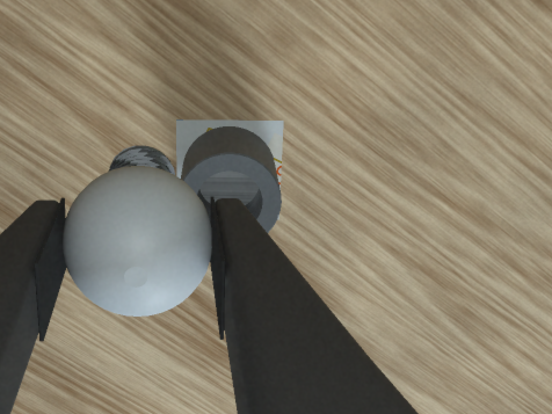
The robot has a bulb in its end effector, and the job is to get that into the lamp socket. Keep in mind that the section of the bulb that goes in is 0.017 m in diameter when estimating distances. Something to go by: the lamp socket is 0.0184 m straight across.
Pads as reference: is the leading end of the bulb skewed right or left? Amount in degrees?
1° left
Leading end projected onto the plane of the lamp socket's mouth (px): (149, 153)
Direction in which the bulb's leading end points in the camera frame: [-0.03, -0.37, 0.93]
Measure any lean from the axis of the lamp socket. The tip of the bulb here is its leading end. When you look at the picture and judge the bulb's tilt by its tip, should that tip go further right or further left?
The tip should go further right.
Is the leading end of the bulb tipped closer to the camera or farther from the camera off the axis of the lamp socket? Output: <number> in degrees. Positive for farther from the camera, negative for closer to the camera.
-1
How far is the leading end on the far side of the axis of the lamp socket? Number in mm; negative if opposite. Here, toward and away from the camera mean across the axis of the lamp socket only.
-11.2
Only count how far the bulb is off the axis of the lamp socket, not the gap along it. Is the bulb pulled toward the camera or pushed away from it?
pulled
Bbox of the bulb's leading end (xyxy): [110, 146, 172, 204]
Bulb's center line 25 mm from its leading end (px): (139, 217)
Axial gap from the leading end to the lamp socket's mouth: 18.5 mm
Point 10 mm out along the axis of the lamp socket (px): (229, 216)
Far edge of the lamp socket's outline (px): (224, 232)
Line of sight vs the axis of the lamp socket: 22°
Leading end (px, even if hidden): (141, 175)
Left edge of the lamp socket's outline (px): (196, 197)
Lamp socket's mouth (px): (229, 202)
